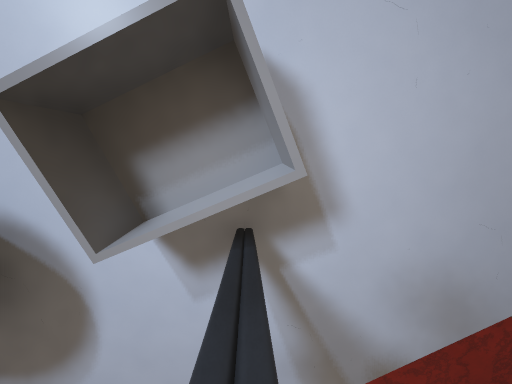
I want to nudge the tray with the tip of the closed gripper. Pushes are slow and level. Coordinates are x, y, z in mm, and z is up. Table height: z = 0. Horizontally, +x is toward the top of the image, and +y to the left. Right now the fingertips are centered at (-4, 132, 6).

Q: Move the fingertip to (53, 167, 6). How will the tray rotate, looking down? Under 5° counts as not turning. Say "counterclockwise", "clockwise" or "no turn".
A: no turn

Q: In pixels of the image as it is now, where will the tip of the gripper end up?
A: (187, 146)

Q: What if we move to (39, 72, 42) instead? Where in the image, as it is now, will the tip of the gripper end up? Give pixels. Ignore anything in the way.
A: (376, 178)
